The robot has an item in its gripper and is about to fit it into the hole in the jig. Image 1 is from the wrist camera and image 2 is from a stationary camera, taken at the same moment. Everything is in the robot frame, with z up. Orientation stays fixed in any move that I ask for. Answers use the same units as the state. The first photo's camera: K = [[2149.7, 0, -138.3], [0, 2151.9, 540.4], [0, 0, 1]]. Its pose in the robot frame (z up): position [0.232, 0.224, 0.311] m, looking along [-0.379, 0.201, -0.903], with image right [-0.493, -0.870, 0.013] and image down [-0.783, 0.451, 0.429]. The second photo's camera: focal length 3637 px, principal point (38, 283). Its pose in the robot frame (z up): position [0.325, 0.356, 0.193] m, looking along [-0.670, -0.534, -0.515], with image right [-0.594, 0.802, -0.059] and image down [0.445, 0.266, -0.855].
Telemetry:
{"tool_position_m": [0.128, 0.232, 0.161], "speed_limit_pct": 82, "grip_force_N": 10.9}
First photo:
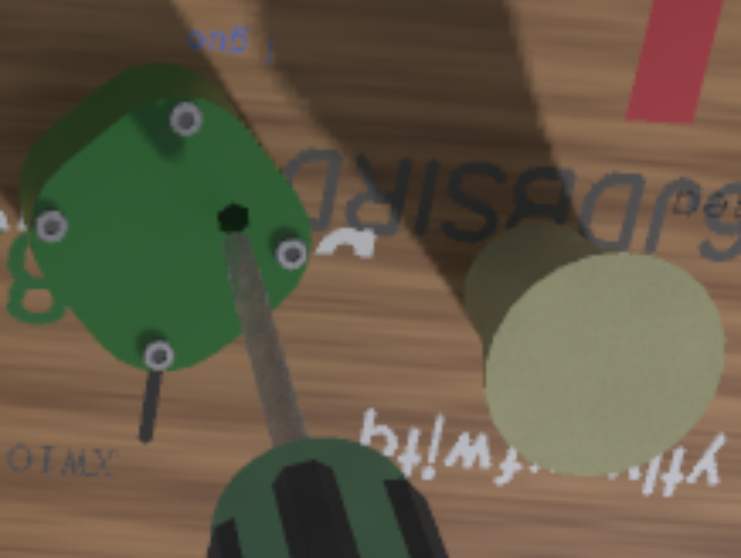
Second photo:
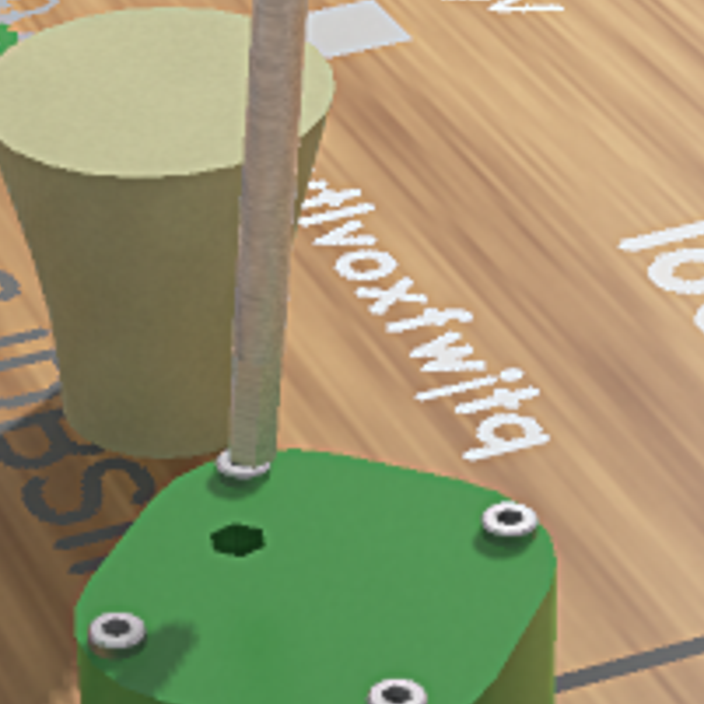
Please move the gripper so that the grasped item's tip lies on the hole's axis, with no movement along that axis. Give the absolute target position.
[0.128, 0.231, 0.161]
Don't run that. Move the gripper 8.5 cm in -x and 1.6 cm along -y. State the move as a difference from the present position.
[-0.085, -0.016, 0.000]
